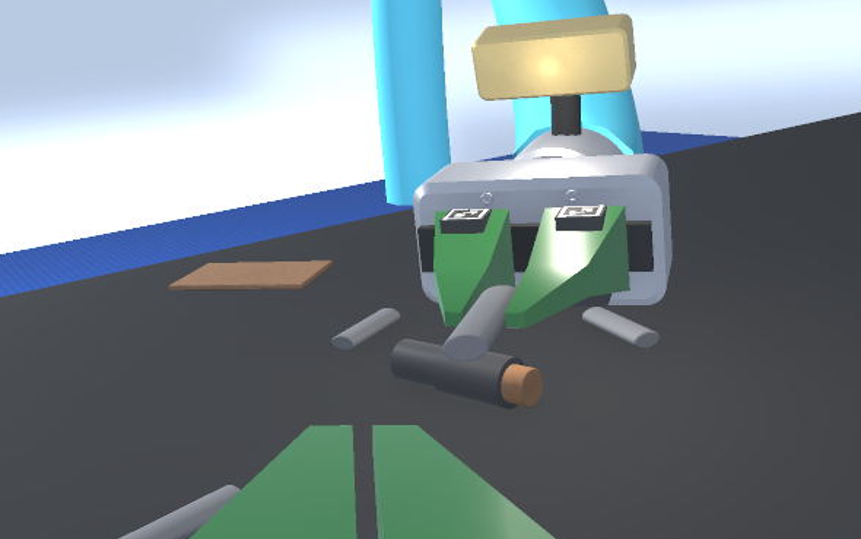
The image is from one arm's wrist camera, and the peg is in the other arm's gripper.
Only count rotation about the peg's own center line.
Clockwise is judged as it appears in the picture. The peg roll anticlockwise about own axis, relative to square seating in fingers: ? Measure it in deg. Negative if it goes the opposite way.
9
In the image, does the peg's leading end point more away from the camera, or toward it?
toward
